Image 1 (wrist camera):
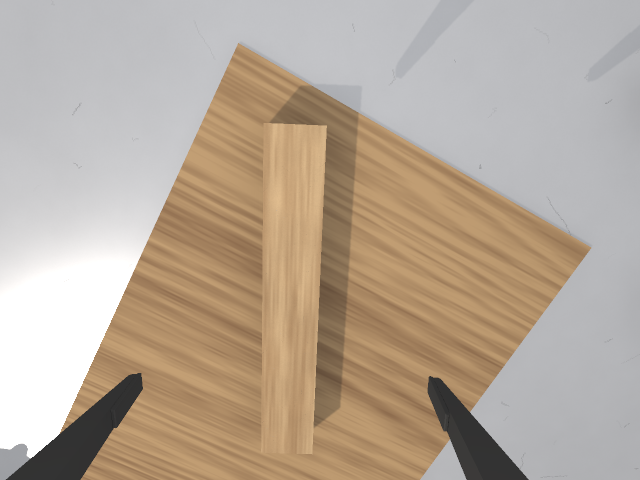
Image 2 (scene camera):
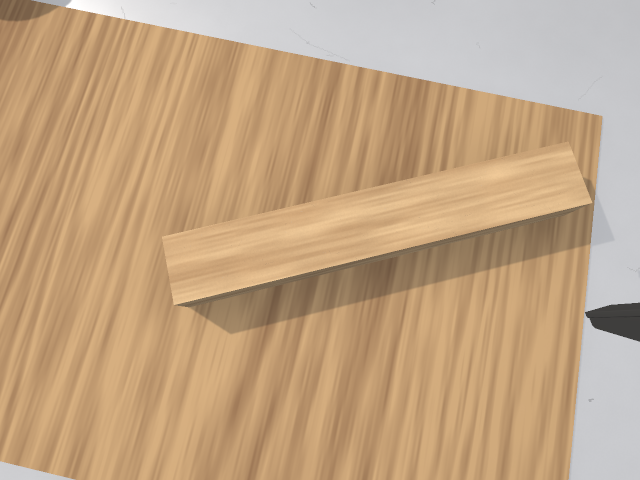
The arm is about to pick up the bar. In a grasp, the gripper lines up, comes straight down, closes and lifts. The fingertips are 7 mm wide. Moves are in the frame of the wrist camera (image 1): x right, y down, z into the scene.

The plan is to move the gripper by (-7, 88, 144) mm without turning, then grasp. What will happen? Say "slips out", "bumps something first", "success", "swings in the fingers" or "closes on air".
success

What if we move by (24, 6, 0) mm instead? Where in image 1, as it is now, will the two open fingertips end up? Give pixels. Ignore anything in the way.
(211, 398) and (496, 401)

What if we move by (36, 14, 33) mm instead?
(258, 387) and (492, 389)

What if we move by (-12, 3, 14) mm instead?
(128, 376) and (388, 379)

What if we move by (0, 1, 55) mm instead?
(190, 345) and (399, 348)

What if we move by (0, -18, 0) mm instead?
(142, 330) and (427, 334)

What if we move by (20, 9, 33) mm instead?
(221, 377) and (455, 379)

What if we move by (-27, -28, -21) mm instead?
(24, 310) and (356, 314)
